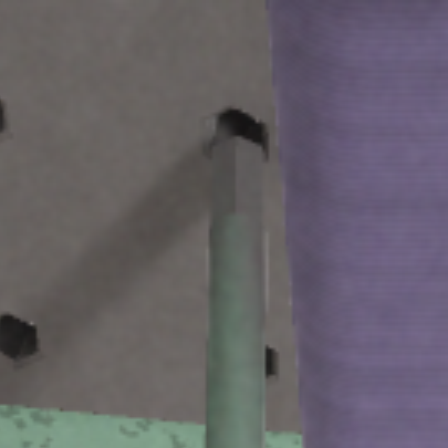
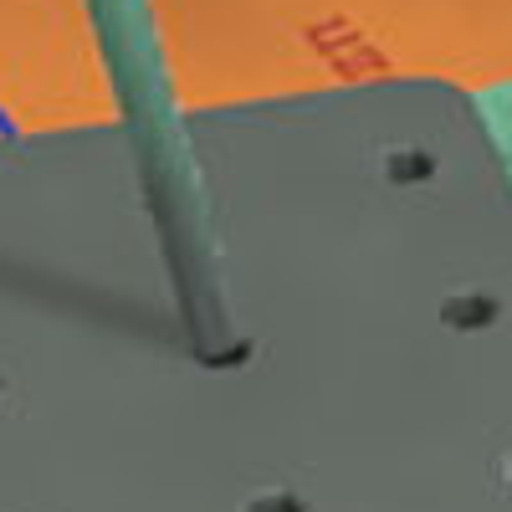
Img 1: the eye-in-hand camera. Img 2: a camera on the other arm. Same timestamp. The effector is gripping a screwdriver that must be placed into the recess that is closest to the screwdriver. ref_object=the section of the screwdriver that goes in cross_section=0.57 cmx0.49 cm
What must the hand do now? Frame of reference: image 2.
Swing the screwdriver's tail end 10 degrees right and 11 degrees away from the camera, pivoting on its leading end. Move the screwdriver 1 mm away from the camera. Then slide it straight in.
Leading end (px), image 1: [238, 154]
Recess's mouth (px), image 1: [234, 140]
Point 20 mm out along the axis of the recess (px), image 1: [198, 268]
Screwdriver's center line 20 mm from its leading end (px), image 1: [236, 318]
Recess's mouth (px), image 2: [219, 346]
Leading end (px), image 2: [217, 337]
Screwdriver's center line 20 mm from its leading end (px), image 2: [180, 212]
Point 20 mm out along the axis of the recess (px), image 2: [214, 194]
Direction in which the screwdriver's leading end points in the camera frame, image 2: [0.23, 0.55, 0.81]
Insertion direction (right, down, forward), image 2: [0.06, 0.70, 0.71]
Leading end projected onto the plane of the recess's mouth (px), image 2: [218, 351]
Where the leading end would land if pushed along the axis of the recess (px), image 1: [241, 143]
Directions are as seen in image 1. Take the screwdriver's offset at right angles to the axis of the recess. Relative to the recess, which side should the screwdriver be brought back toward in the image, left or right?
Left
